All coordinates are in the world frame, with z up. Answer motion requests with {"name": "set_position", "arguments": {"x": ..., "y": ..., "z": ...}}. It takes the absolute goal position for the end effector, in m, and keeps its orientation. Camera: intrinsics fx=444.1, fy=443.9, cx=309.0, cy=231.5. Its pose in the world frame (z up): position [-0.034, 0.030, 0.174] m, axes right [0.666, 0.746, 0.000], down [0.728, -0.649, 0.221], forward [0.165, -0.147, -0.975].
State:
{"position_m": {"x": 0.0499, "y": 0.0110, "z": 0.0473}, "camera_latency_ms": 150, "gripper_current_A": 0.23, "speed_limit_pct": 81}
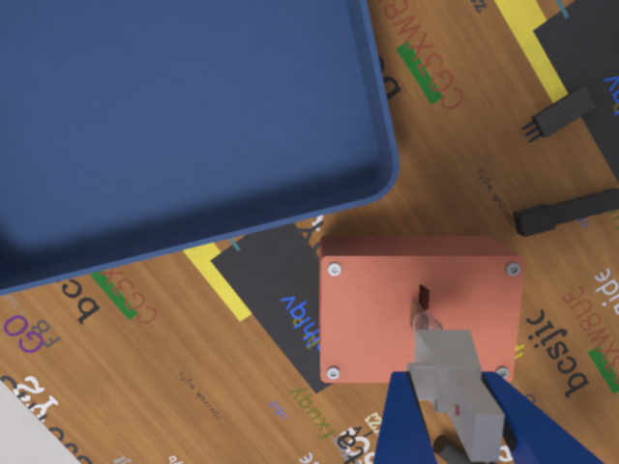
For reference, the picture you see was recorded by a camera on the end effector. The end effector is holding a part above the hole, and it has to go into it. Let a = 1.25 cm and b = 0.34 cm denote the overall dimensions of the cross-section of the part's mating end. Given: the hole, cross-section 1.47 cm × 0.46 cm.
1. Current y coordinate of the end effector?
0.0110 m

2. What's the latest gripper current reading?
0.23 A

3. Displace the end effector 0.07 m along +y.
{"name": "set_position", "arguments": {"x": 0.0499, "y": 0.0810, "z": 0.0473}}
